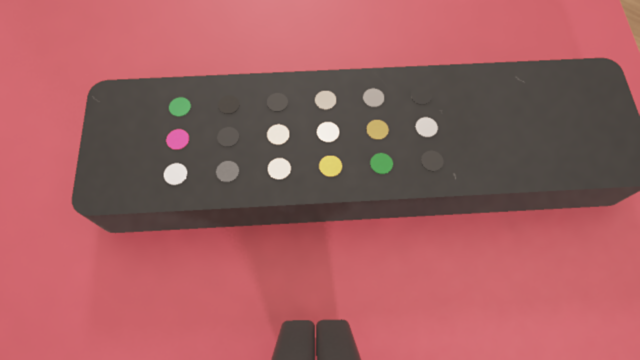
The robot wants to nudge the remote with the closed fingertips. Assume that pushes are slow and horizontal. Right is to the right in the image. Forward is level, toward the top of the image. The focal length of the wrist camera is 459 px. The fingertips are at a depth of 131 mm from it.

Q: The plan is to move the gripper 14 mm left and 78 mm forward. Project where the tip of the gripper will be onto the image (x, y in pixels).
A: [275, 115]

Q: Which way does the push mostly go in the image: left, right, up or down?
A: up

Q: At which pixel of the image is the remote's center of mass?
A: [362, 143]

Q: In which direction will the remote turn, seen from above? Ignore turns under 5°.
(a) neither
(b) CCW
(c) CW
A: c

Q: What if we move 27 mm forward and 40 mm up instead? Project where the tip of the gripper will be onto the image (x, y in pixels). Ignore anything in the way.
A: [316, 225]

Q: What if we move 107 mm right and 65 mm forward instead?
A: [632, 149]

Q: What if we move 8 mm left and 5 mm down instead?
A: [288, 354]

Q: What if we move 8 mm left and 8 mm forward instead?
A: [287, 324]
